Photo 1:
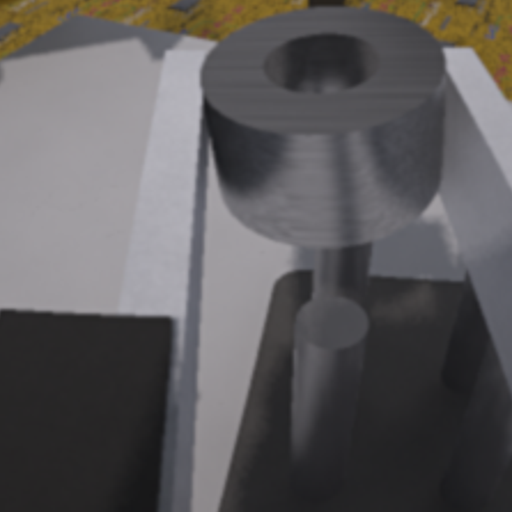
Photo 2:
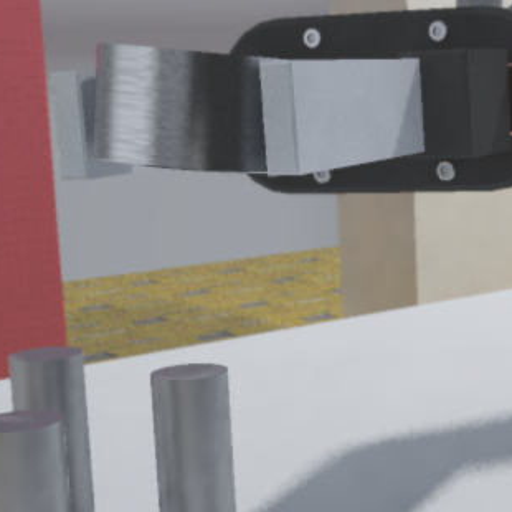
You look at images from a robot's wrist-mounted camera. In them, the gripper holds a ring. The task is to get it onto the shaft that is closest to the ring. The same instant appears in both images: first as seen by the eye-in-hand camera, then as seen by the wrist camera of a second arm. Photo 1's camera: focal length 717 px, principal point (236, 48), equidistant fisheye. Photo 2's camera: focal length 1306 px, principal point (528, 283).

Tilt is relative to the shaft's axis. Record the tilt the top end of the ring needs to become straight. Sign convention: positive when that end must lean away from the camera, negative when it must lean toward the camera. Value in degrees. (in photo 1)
4°
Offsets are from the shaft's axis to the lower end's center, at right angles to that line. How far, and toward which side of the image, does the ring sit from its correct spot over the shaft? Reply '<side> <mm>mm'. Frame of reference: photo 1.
left 2mm
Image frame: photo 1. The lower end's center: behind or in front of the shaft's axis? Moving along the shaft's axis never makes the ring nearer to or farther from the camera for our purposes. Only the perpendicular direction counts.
In front
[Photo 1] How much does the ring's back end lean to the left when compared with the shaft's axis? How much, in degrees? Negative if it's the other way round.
5
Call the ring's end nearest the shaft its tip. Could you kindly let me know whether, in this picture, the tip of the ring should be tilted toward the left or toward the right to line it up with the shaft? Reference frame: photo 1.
The tip should be tilted toward the left.
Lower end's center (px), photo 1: (330, 170)
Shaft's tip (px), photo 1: (332, 321)
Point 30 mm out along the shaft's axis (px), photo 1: (341, 209)
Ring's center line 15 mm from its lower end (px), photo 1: (324, 94)
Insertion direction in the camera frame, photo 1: [0.03, 0.90, 0.44]
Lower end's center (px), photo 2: (194, 163)
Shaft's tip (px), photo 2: (189, 371)
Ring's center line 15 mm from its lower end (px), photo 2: (198, 84)
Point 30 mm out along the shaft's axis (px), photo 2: (179, 218)
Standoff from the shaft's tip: 40 mm
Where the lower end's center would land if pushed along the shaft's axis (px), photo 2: (207, 369)
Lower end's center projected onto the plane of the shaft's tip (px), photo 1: (319, 330)
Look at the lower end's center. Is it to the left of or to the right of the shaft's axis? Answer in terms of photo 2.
Right
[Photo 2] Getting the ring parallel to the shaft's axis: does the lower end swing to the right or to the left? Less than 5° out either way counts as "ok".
Right
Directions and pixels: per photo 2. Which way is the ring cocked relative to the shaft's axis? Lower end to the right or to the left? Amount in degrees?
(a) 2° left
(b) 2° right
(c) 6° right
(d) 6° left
d
